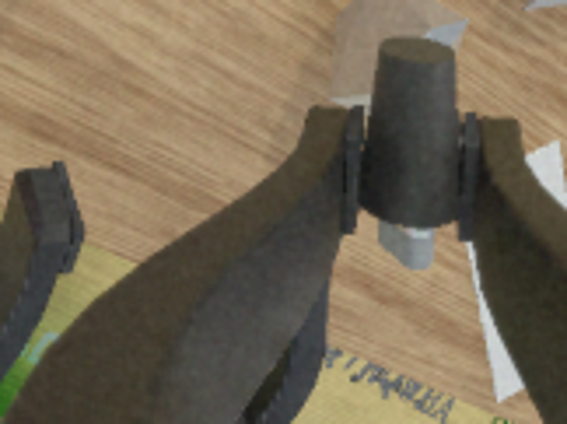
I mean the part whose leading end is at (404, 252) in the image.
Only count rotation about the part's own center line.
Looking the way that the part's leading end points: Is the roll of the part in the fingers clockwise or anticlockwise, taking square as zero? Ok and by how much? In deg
anticlockwise, 30.9°
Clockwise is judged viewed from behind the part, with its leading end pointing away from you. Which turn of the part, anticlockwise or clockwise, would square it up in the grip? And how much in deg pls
clockwise, 30.9°
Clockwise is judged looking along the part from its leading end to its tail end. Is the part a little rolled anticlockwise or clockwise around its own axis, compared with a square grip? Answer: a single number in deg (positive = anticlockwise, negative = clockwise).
-30.9
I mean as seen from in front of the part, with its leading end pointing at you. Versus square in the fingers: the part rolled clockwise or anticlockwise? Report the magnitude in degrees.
clockwise, 30.9°
